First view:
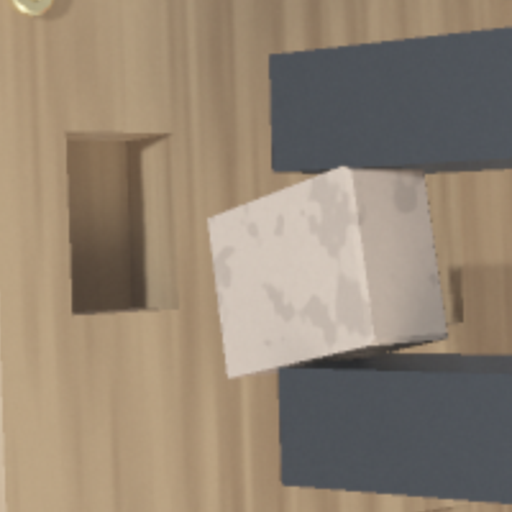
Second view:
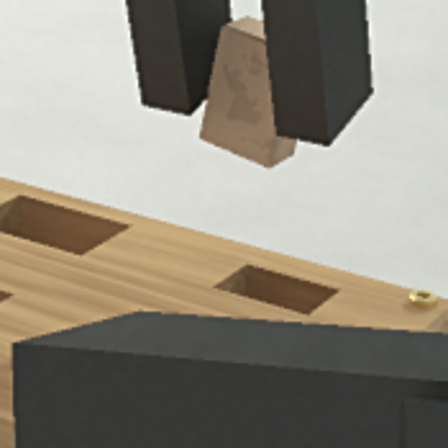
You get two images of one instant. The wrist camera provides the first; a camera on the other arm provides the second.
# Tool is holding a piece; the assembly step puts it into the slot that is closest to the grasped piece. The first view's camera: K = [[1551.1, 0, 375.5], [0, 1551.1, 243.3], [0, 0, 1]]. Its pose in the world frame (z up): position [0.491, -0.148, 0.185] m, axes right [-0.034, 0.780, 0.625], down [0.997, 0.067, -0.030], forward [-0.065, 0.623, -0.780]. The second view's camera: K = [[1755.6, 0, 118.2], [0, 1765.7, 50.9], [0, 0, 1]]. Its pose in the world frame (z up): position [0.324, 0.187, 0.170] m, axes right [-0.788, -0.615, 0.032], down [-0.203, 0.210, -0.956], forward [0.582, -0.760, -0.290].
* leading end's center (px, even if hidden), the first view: (253, 296)
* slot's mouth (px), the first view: (123, 222)
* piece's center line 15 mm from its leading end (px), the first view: (346, 268)
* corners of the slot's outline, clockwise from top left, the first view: (65, 131), (172, 133), (179, 309), (72, 315)
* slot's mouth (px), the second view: (276, 288)
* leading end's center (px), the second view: (245, 148)
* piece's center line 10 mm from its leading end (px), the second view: (256, 98)
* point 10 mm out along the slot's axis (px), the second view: (279, 237)
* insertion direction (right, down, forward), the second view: [-0.03, 0.96, 0.29]
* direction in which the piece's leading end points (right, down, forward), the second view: [-0.17, 0.92, 0.36]
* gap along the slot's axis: 25.1 mm
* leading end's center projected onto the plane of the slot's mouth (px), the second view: (238, 276)
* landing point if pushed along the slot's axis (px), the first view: (123, 297)
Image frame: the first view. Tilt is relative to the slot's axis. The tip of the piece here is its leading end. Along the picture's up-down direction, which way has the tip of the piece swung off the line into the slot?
Downward
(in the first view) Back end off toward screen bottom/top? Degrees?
Toward screen top, 9.3°
